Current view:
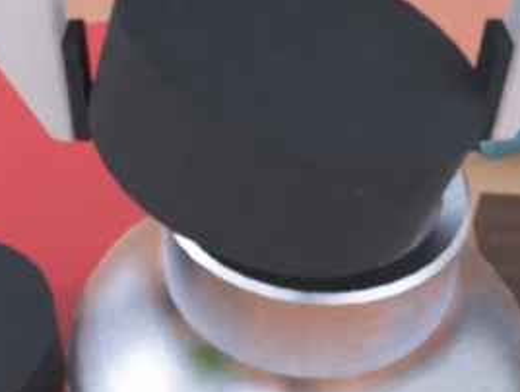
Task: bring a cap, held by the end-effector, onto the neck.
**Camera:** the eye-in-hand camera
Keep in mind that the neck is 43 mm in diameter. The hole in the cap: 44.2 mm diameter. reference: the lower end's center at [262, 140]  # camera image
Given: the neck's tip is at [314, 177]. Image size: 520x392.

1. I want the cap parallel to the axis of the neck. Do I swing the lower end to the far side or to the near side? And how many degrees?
3 degrees to the far side

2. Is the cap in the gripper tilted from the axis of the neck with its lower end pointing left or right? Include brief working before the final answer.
Lower end at [262, 140]
10 mm back along its center line: [287, 81]
If it were straight, that would be at [264, 79]
The difference has a component of 22.7 px right
At about 7.95 px/mm, that's 22.7 / 7.95 = 2.9 mm
Its tail end leans asin(2.9 / 10) = 17° that way, so its lower end points left
Answer: left
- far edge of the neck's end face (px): [316, 88]
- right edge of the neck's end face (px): [465, 187]
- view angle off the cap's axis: 54 degrees
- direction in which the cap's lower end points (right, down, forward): [-0.29, 0.75, 0.59]
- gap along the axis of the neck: 6.8 mm
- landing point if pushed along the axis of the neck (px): [260, 178]
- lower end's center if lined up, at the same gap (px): [317, 139]
